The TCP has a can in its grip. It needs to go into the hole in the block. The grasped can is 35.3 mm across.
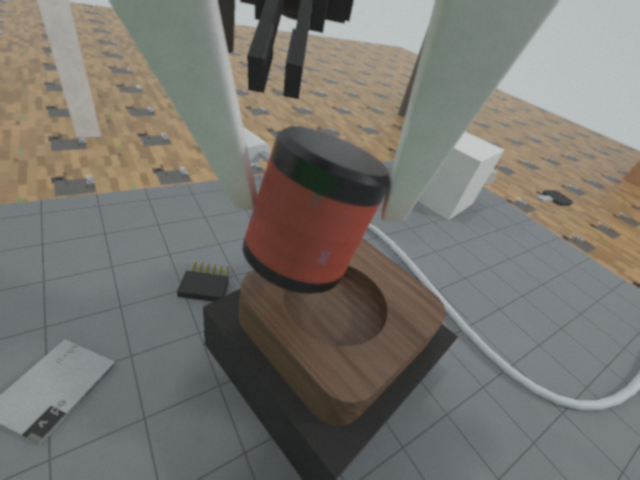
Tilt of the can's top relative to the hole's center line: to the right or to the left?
Right
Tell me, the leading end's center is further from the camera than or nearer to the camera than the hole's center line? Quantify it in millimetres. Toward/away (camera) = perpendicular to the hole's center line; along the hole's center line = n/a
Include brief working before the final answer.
Leading end at (291, 262), hole at (336, 298)
Gap along the axis ≈ 15.8 mm
Pushed straight in, it lands at (285, 292)
Its miss has a component of 7.1 px nearer to the camera
Scale that way ≈ 2.01 px/mm
Offset = 7.1 / 2.01 = 3.5 mm
So: 3.5 mm nearer
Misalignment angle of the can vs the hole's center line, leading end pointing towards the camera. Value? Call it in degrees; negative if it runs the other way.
11
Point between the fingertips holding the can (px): (318, 209)
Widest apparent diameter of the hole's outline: 107 px
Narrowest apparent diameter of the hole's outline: 80 px
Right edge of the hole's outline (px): (387, 313)
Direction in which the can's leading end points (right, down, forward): [-0.37, 0.80, 0.47]
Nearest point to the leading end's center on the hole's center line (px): (346, 270)
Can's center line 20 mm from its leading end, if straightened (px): (301, 215)
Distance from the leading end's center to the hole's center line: 19.4 mm
